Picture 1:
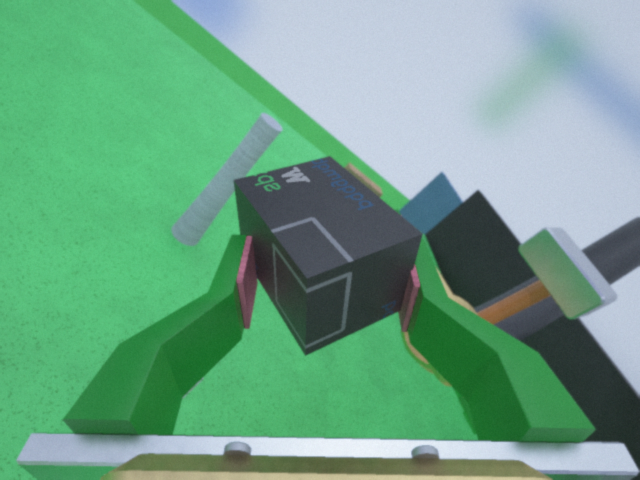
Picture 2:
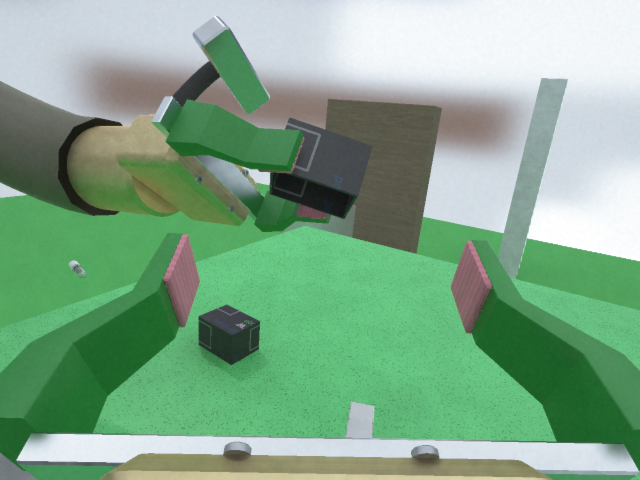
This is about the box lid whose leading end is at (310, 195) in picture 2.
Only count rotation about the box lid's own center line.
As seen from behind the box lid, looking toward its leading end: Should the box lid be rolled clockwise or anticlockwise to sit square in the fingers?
clockwise
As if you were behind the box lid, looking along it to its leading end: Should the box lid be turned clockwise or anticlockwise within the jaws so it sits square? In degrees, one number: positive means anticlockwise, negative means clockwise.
-30
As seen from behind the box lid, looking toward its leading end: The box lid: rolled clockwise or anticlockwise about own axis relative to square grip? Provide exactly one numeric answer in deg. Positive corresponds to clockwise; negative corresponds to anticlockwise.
-30
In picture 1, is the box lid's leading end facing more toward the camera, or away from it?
away
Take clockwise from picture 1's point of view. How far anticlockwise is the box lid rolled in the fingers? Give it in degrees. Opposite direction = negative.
30
